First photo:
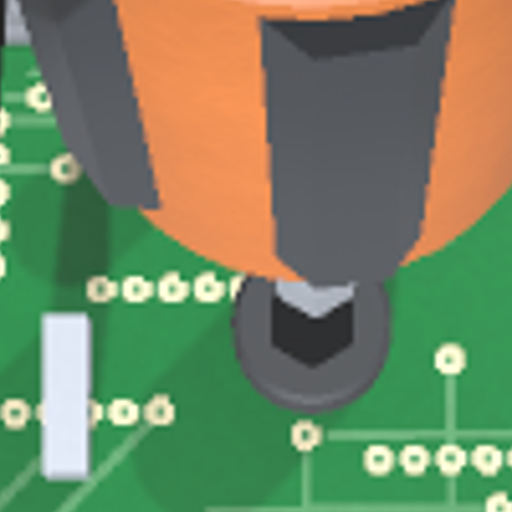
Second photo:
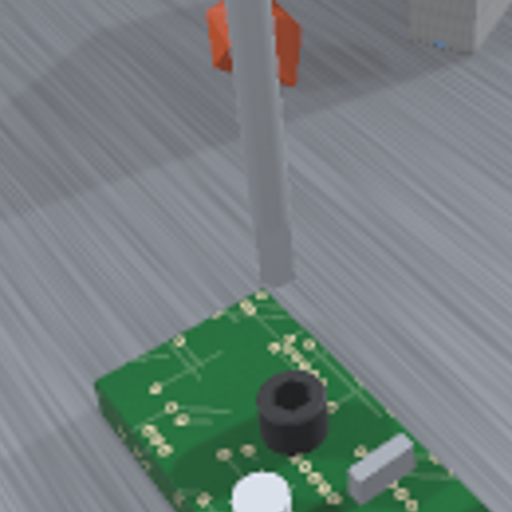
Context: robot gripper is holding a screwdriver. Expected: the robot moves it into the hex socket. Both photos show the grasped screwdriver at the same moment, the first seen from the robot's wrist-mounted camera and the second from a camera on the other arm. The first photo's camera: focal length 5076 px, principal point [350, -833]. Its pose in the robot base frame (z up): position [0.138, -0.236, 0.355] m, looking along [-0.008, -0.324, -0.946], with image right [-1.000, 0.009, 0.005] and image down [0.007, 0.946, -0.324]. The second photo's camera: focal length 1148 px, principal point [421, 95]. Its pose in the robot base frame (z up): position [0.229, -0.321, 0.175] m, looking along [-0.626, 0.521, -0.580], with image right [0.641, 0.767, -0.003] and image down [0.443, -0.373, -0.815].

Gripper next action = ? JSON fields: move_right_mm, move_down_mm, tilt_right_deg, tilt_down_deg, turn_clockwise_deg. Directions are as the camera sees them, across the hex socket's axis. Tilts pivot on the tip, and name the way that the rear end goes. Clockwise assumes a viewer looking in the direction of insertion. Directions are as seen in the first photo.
{"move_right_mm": -0.3, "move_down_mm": 0.1, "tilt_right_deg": 0, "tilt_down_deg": 0, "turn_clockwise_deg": 0}
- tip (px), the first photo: [315, 274]
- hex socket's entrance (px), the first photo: [311, 320]
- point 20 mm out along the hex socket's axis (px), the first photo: [311, 280]
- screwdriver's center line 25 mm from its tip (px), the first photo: [315, 214]
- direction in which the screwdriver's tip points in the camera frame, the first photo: [-0.01, 0.33, 0.95]
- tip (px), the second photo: [277, 275]
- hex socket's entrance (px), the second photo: [291, 395]
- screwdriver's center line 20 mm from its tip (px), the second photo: [263, 148]
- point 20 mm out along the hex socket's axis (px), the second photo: [280, 288]
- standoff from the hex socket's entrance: 22.0 mm
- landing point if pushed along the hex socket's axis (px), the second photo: [289, 394]
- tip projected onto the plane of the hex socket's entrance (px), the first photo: [316, 318]
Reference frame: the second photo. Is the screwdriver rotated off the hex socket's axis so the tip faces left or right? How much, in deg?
0 deg
